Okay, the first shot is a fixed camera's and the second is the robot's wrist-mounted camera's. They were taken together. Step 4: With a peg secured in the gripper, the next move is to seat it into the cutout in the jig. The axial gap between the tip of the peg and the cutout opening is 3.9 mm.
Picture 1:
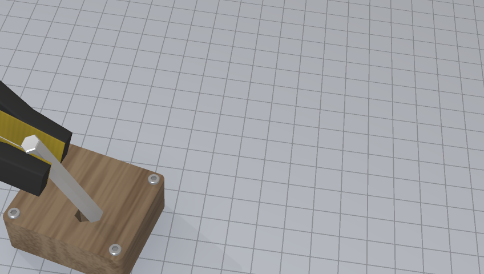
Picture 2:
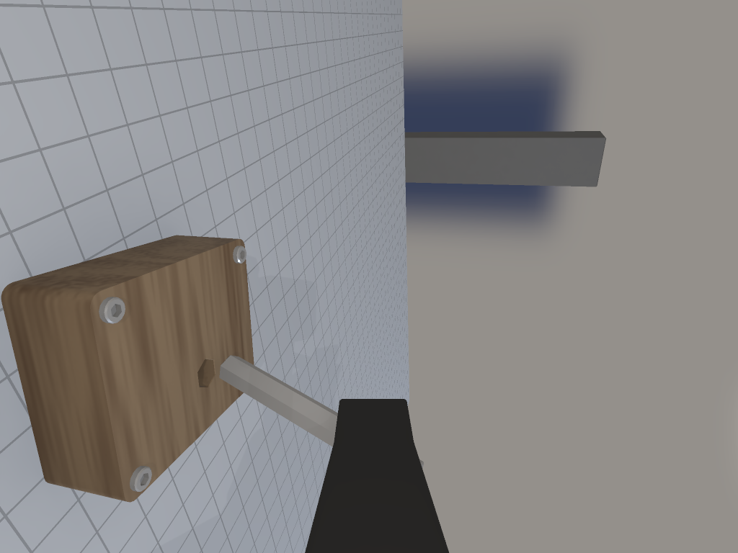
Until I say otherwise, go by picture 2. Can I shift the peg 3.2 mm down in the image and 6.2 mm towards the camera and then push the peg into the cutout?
No. Swing the peg's back end 18 deg up in the image and 7 deg away from the camera, pivoting on its leading end. Then make that move, and slide it straight in.
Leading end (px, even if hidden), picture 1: (95, 215)
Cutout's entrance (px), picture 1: (84, 214)
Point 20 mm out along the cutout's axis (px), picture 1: (81, 193)
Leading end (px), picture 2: (228, 366)
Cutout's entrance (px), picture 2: (206, 373)
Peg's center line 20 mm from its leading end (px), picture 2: (271, 391)
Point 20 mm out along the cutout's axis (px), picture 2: (259, 380)
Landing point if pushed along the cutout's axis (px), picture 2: (218, 365)
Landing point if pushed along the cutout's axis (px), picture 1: (95, 219)
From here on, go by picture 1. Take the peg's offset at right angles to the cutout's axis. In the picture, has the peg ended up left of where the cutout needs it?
No
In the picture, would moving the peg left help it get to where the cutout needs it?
Yes
